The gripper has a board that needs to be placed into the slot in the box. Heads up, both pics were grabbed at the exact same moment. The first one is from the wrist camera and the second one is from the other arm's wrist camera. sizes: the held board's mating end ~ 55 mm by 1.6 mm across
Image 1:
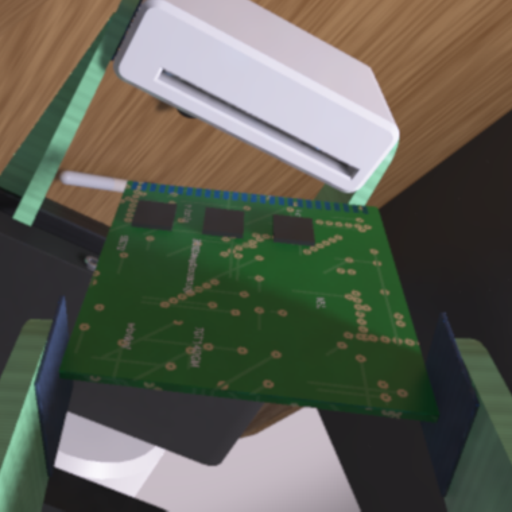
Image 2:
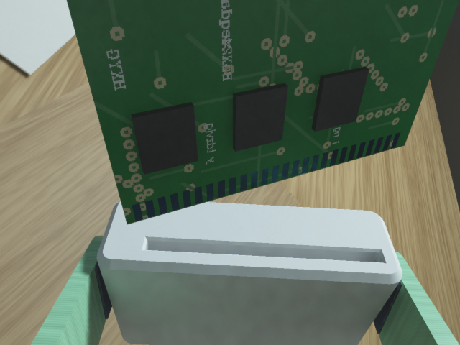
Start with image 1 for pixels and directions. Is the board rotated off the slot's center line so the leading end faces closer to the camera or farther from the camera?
farther

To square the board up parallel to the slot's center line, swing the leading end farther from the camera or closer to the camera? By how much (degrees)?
closer, 3°

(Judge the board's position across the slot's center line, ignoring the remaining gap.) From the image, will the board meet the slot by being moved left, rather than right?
No

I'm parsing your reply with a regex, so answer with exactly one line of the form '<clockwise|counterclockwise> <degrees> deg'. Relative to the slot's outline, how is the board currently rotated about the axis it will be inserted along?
counterclockwise 24 deg

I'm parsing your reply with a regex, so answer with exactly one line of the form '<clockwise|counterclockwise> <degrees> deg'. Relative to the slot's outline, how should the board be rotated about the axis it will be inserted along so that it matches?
clockwise 24 deg

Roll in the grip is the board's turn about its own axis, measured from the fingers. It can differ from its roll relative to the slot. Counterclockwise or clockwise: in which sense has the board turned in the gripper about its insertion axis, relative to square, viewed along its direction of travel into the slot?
Clockwise

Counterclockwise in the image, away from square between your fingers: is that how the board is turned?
No

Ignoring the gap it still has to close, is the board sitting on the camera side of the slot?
No
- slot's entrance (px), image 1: x=259, y=126
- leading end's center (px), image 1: x=251, y=196
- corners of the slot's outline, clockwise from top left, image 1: x=162, y=69, x=356, y=170, x=350, y=178, x=156, y=79
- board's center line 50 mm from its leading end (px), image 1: x=247, y=347
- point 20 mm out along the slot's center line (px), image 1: x=262, y=165
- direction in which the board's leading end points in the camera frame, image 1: [0.09, -0.48, 0.87]
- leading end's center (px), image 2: x=279, y=178
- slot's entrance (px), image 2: x=263, y=249
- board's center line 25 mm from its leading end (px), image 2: x=295, y=39
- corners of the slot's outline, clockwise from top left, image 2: x=147, y=238, x=379, y=251, x=383, y=261, x=144, y=248
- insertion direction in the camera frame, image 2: [-0.04, 0.74, 0.68]
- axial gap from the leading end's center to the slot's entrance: 27.3 mm
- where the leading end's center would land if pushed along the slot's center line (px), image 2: x=262, y=265
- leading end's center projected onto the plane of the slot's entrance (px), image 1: x=249, y=139

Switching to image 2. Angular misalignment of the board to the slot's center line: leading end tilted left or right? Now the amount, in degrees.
right, 3°

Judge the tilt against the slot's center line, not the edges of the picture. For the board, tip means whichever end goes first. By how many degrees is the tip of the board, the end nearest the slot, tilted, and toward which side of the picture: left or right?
3° to the right
